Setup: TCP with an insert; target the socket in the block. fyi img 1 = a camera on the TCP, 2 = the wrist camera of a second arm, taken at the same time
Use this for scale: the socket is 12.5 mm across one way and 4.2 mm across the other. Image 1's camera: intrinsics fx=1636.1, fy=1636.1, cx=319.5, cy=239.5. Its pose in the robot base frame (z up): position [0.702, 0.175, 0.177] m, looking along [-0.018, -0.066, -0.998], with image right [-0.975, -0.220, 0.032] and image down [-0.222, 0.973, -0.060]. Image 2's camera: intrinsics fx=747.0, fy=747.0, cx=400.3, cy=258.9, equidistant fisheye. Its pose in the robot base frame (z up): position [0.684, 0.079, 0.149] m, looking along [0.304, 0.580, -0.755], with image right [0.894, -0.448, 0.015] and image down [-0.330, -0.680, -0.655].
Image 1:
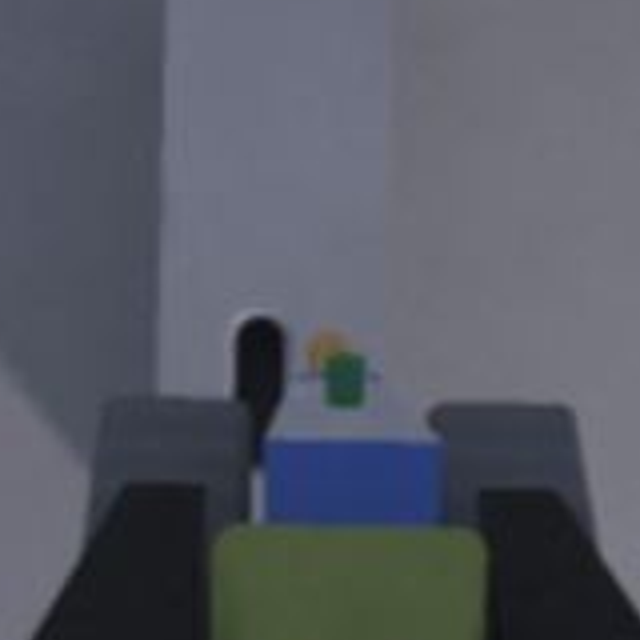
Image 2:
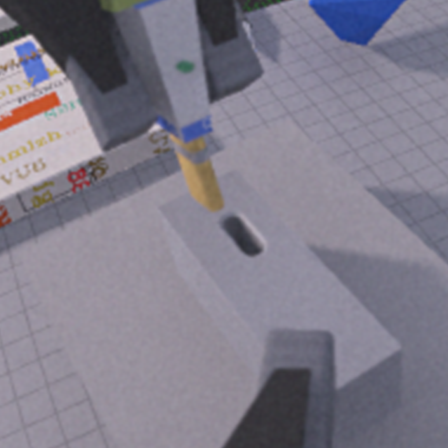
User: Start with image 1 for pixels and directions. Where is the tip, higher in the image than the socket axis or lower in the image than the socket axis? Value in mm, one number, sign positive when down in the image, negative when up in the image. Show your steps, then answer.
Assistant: Tip at (328, 403), socket at (258, 391)
Gap along the axis ≈ 11.9 mm
Pushed straight in, it lands at (323, 397)
Its miss has a component of 5.5 px down in the image
Scale that way ≈ 12.36 px/mm
Offset = 5.5 / 12.36 = 0.4 mm
=> 0.4
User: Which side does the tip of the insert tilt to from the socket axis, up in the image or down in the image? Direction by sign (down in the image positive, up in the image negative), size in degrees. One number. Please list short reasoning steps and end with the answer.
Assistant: Tip at (328, 403)
30 mm back along its center line: (340, 584)
If it were straight, that would be at (348, 424)
The difference has a component of 163.2 px down in the image
At about 18.02 px/mm, that's 163.2 / 18.02 = 9.1 mm
Its back end leans asin(9.1 / 30) = 18° that way, so its tip points up in the image
=> -18
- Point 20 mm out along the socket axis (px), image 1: (257, 401)
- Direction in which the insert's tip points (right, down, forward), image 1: [-0.02, -0.24, 0.97]
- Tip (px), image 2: (207, 200)
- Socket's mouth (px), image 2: (242, 233)
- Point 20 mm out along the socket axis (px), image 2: (227, 155)
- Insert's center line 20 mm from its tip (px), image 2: (174, 100)
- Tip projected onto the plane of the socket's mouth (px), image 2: (218, 244)
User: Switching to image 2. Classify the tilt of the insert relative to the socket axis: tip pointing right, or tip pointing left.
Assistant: Right
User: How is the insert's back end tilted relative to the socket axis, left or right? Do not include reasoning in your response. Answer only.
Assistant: Left
